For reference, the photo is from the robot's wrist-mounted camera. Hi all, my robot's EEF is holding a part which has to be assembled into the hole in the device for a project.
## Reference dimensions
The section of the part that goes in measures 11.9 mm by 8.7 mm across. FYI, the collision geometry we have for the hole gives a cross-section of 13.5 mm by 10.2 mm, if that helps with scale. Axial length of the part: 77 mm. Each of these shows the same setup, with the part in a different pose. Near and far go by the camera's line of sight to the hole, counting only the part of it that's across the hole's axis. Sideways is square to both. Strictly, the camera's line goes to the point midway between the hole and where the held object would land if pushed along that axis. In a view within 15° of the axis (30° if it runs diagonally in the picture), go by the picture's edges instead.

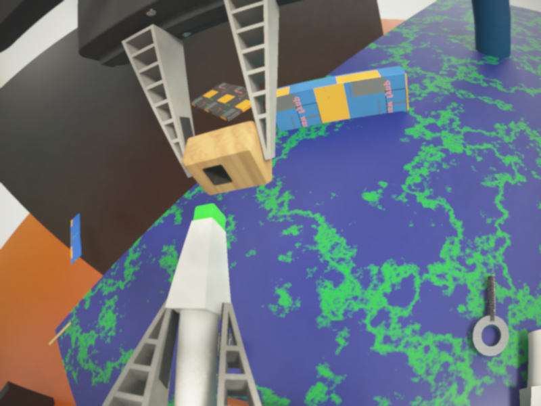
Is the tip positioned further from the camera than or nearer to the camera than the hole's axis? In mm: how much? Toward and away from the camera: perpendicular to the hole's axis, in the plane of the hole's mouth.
0 mm

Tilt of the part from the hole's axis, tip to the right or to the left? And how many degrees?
0°

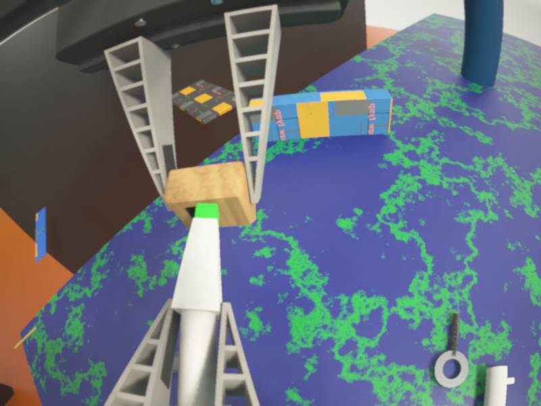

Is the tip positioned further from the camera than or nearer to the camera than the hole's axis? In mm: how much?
6 mm nearer

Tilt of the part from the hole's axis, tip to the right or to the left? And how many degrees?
0°

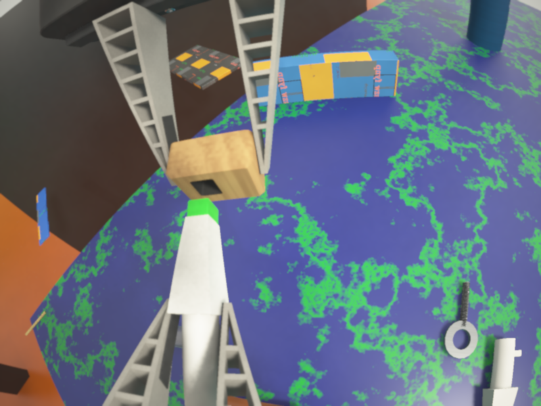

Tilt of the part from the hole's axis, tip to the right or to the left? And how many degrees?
0°

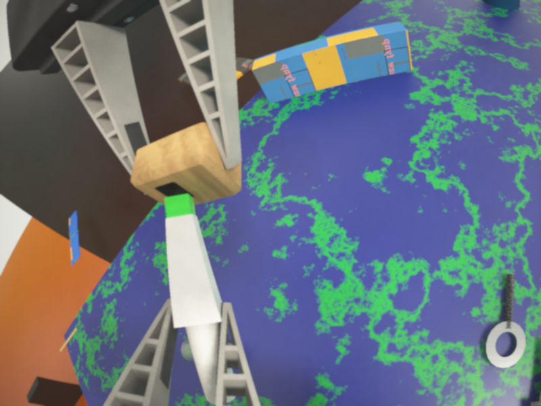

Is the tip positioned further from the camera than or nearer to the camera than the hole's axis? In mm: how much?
6 mm nearer

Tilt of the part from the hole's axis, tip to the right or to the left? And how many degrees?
14° left

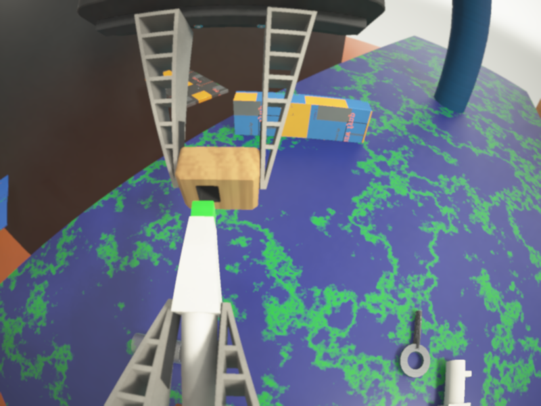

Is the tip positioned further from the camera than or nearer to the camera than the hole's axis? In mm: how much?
5 mm nearer

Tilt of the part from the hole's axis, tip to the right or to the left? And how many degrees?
2° left

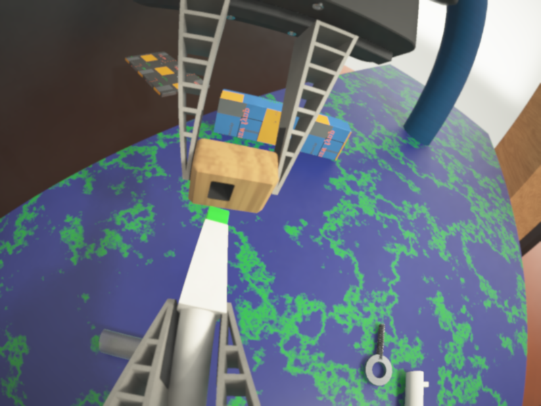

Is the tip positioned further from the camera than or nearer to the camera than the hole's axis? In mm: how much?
6 mm further

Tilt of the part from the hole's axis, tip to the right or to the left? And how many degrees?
5° right

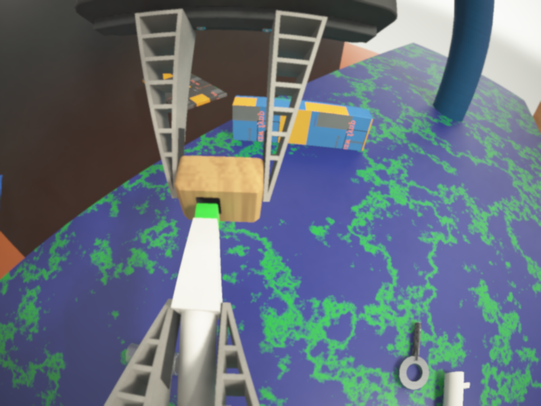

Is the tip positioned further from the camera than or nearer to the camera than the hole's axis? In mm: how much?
0 mm

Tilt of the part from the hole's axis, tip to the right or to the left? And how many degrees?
0°
